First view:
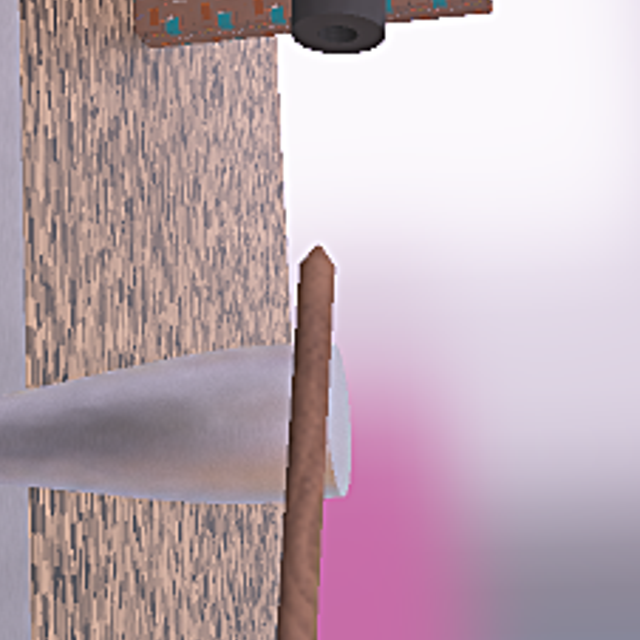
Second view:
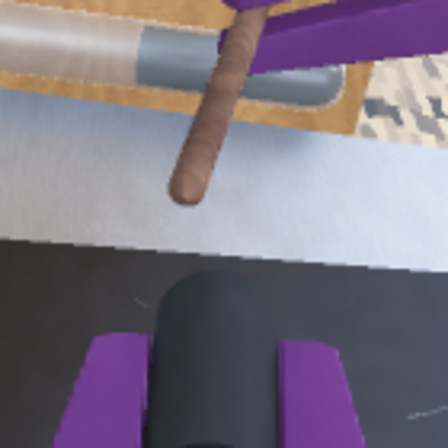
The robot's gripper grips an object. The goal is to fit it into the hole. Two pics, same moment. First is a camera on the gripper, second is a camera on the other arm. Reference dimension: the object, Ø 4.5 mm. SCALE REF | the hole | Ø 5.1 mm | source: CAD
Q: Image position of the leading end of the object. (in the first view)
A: [318, 246]
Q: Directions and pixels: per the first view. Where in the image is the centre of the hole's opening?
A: [338, 34]
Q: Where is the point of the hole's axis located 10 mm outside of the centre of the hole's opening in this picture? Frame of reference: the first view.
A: [335, 107]
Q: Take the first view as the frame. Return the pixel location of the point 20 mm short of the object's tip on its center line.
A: [309, 398]
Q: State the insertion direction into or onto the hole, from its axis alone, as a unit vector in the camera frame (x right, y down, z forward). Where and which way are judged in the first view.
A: [0.04, -0.95, 0.32]
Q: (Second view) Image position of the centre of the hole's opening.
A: [216, 323]
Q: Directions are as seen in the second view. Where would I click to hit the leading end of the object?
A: [182, 200]
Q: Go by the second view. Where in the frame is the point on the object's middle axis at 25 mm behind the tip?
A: [216, 108]
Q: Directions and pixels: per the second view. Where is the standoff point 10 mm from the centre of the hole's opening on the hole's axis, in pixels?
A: [218, 270]
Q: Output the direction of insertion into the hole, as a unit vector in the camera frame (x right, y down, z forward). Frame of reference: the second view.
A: [-0.01, 0.26, -0.96]
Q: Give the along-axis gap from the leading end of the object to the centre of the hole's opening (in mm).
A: 27 mm
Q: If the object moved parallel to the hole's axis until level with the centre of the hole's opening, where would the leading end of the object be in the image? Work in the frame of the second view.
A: [170, 332]
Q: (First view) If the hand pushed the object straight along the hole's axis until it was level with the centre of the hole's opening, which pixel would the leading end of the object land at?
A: [326, 49]
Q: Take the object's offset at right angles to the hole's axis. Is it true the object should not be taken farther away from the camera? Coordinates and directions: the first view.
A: Yes
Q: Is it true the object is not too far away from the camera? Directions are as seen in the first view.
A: No
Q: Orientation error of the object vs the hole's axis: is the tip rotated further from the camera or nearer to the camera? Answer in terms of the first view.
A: Further
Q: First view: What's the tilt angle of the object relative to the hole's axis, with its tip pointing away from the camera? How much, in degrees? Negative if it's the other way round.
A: 8
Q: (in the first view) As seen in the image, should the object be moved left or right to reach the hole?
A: Right
